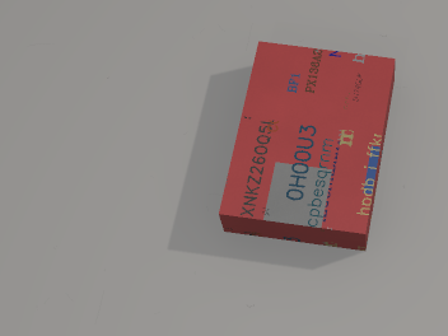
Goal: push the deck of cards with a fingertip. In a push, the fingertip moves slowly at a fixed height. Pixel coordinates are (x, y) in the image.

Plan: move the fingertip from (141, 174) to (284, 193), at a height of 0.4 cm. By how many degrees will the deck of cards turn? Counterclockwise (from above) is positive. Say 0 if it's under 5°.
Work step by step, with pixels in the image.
In the image, it goes mostly right.
The center of mass is at (311, 143). Projected to the push's height, it's at (311, 149).
The push's line passes below the center of mass.
Pushing right, below the center of mass, turns it counterclockwise.
Answer: 19
